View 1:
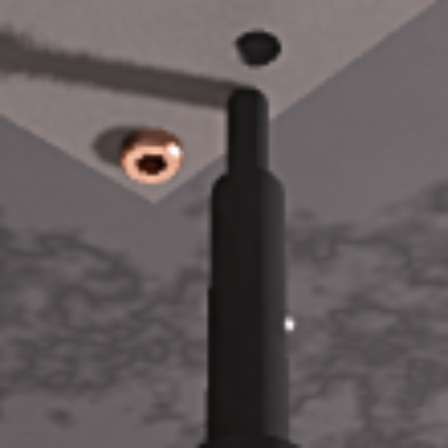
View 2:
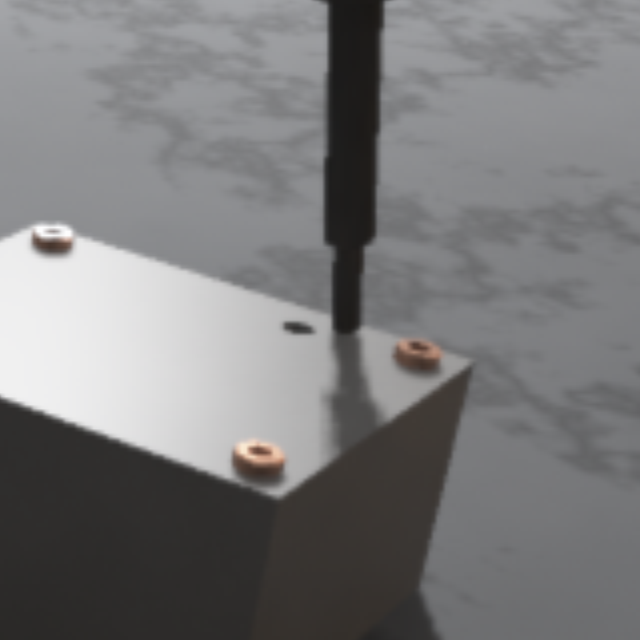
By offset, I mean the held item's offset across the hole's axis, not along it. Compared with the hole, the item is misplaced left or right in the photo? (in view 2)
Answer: Right

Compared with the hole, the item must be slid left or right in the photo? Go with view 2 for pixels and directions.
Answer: Left

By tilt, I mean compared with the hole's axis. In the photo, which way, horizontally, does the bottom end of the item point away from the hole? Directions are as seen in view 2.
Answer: Right

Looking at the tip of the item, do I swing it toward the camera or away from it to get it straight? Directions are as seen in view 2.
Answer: Toward

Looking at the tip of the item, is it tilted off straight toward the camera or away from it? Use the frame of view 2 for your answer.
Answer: Away

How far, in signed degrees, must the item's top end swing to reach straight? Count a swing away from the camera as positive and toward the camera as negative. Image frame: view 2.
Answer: +7°

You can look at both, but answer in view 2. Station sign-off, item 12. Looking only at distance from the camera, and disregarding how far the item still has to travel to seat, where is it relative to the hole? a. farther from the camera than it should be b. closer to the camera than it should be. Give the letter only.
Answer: a

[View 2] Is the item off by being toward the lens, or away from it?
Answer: Away from the lens, 2 mm.
